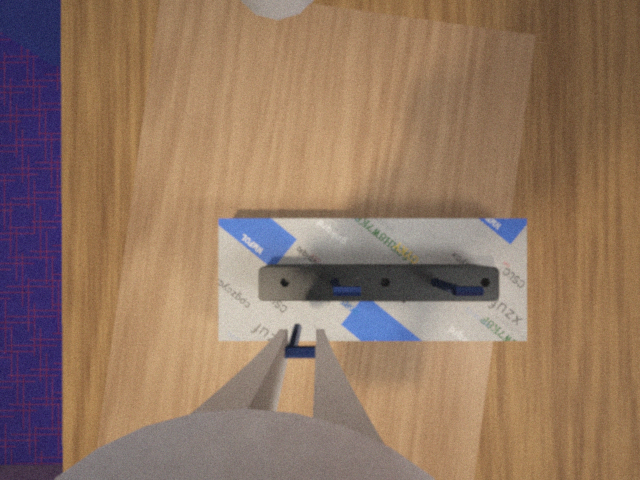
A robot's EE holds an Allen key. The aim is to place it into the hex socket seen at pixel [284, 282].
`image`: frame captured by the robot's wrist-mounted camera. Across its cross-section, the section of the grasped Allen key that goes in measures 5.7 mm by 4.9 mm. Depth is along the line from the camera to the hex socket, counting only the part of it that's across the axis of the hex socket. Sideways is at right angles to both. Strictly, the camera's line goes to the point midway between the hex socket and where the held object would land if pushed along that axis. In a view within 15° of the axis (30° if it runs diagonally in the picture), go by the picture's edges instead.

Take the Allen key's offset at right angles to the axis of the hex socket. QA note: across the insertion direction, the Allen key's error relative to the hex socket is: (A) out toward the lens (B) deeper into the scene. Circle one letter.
B
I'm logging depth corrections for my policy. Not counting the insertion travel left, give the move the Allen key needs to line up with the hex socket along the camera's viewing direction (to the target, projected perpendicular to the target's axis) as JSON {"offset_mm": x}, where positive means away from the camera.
{"offset_mm": -20.3}
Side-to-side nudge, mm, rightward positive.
-18.7 mm
